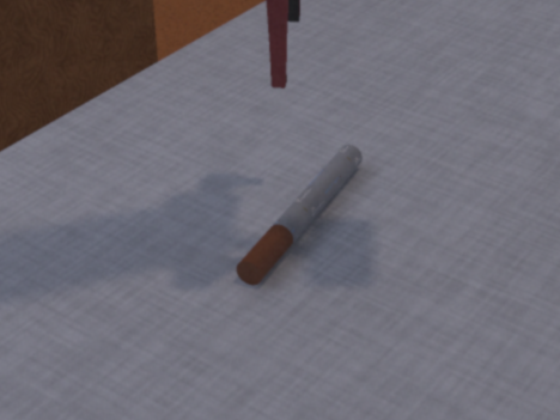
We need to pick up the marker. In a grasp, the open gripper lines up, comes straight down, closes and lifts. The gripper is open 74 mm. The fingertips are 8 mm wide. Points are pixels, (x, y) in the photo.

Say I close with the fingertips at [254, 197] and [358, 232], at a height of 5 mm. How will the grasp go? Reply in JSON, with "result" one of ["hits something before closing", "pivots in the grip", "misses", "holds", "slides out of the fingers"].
{"result": "holds"}
